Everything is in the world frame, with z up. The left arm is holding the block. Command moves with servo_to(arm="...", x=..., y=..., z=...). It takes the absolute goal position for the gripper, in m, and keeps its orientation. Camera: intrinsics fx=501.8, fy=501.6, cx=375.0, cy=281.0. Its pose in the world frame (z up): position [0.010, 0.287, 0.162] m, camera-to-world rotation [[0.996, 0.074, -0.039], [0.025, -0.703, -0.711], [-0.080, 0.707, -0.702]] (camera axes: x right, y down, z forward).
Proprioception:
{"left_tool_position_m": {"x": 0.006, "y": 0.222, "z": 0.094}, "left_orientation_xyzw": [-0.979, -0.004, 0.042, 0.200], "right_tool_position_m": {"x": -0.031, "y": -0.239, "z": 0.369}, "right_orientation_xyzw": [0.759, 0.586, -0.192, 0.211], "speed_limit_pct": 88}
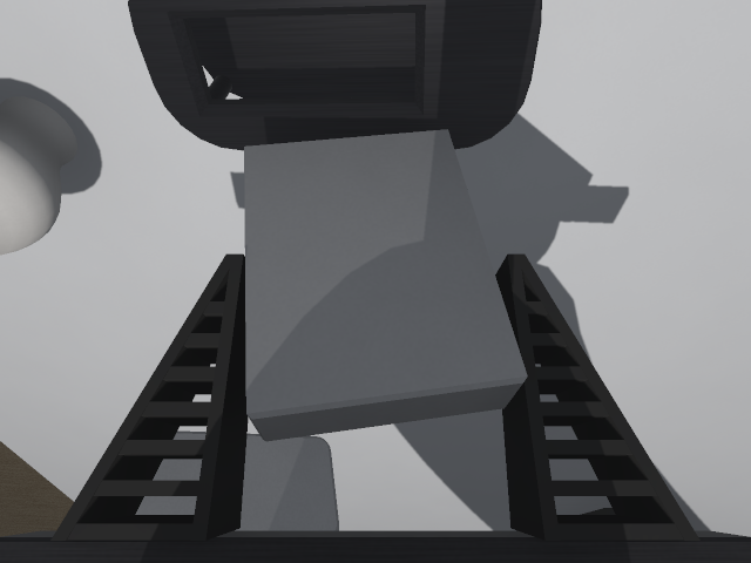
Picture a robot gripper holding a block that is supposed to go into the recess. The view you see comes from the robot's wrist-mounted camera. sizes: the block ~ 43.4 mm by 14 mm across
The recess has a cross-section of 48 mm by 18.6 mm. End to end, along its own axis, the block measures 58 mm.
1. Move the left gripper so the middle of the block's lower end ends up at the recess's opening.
servo_to(arm="left", x=-0.005, y=0.239, z=0.086)
